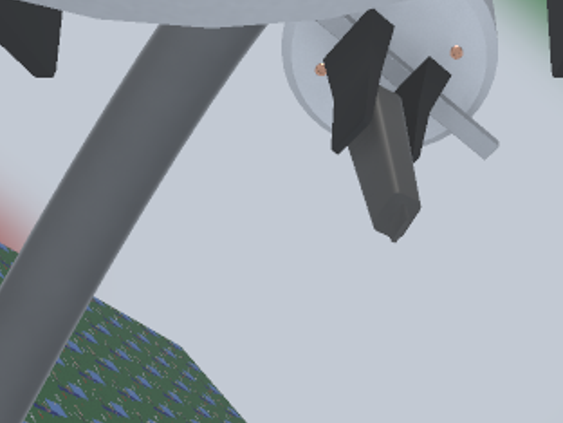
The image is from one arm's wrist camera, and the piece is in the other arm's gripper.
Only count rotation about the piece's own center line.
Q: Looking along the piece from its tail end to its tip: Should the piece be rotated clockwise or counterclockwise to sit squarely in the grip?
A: counterclockwise

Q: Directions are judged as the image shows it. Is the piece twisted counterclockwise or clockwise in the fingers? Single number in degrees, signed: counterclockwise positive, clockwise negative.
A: 10
